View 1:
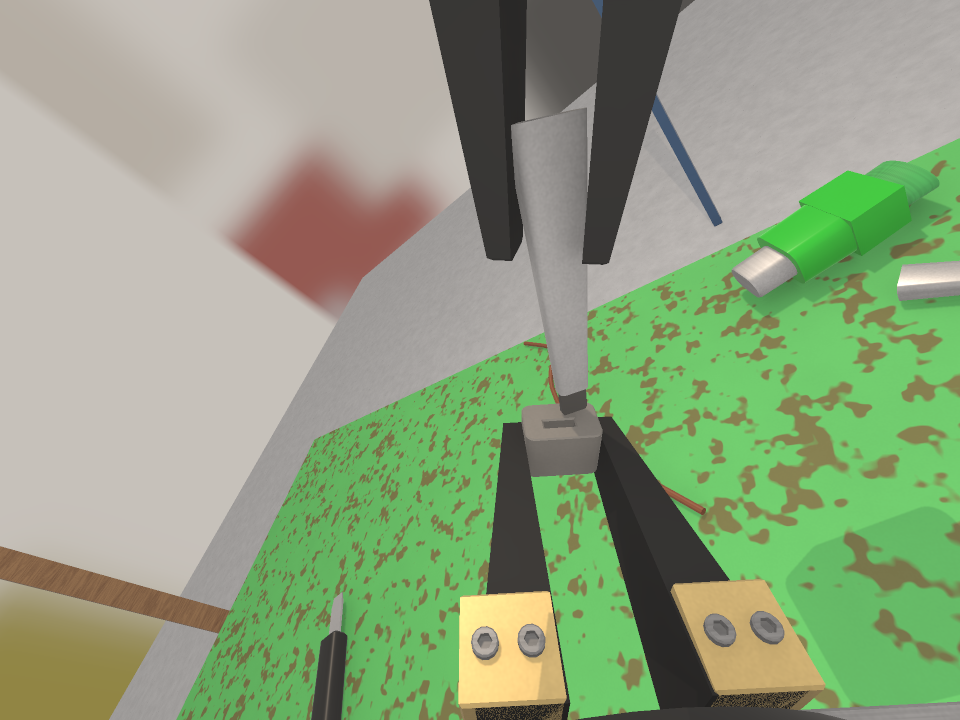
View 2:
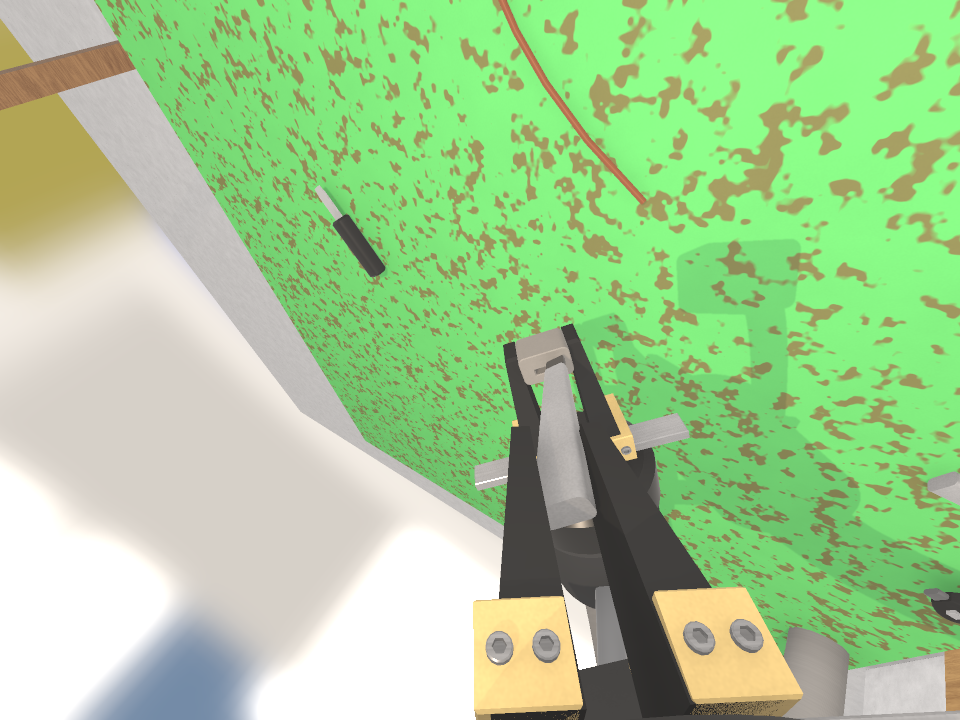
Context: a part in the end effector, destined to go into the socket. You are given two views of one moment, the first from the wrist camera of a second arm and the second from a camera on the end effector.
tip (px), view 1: (573, 410)
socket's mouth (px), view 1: (559, 422)
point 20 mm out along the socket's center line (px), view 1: (563, 367)
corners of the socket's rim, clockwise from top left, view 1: (543, 420), (573, 418), (575, 425), (544, 427)
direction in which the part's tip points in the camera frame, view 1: [0.19, 0.84, 0.50]
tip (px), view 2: (555, 359)
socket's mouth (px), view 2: (546, 369)
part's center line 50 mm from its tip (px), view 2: (559, 442)
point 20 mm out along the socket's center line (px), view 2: (554, 399)
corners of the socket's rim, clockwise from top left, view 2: (535, 370), (555, 364), (556, 369), (536, 375)
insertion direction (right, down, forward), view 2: [-0.02, -0.57, 0.82]
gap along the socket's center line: 0.6 mm
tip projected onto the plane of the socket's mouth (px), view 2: (555, 358)
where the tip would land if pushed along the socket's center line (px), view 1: (573, 411)
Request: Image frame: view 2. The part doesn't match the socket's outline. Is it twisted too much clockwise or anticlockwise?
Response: anticlockwise
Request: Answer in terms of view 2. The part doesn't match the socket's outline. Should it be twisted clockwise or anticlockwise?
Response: clockwise
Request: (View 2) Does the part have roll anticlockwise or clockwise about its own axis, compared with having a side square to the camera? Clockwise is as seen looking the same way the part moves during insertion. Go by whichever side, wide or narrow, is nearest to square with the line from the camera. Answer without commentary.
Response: anticlockwise
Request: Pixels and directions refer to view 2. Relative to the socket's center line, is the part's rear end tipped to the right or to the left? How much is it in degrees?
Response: left, 8°
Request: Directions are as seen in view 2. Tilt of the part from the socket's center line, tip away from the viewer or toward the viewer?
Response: away
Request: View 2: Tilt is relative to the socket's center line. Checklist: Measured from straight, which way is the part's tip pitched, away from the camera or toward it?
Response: The tip is pitched 5° away from the camera.
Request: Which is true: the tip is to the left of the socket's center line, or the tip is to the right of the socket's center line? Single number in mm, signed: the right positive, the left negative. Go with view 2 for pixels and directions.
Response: 5.0
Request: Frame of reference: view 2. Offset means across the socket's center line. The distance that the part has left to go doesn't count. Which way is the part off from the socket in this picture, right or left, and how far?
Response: Right, 5.0 mm
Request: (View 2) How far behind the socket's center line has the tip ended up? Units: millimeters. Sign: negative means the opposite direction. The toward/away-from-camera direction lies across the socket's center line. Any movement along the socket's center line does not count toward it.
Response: -4.3
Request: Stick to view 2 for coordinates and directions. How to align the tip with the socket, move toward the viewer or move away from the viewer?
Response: away
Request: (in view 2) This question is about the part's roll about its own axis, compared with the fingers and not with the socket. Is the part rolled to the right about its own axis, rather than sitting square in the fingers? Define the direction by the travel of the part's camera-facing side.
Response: no
